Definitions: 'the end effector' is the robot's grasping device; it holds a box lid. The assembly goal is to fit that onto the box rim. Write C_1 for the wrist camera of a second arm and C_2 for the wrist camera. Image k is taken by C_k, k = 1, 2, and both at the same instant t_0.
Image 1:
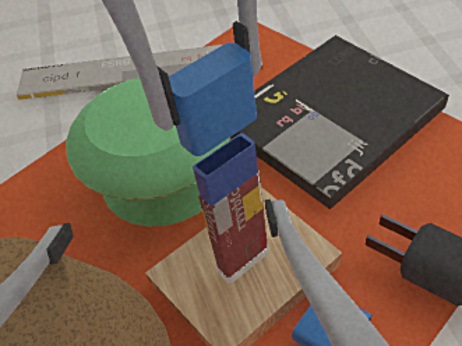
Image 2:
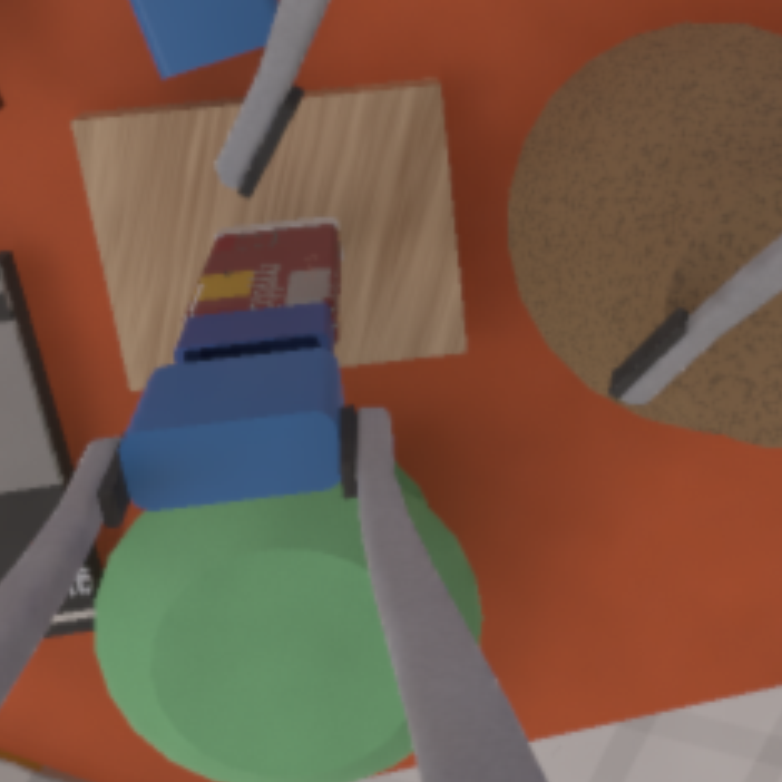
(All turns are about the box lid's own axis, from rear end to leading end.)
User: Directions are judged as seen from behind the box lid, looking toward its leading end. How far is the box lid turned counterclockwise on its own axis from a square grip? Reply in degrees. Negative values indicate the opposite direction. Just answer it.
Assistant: 0

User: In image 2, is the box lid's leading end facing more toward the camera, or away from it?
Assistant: Away

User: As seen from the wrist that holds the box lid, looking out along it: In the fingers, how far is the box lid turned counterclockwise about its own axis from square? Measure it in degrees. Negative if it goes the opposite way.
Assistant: 0
